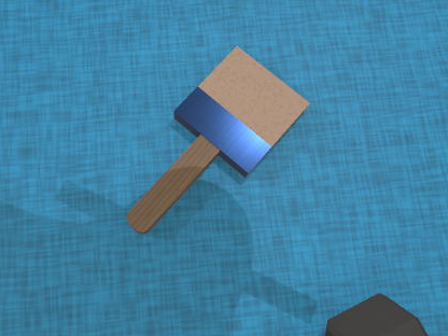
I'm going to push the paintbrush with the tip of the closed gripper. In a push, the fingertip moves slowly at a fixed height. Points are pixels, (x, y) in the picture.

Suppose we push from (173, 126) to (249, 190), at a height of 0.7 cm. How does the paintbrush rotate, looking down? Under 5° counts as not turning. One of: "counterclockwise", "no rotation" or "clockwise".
counterclockwise
